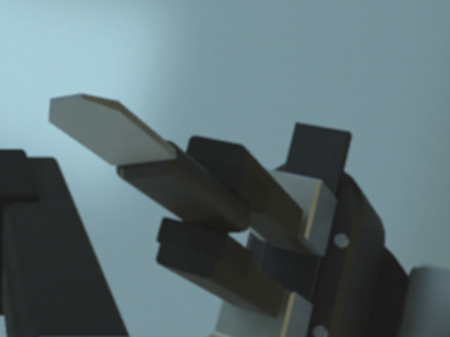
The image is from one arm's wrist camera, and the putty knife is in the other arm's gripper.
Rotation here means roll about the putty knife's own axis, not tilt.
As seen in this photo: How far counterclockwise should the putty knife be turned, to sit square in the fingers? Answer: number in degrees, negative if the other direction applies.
-18

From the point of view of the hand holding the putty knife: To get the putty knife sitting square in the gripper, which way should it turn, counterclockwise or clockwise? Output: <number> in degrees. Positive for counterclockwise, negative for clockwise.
18

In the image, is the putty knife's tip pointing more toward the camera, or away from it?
toward

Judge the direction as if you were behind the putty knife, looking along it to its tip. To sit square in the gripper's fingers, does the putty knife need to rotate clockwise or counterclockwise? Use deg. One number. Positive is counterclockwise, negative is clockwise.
18
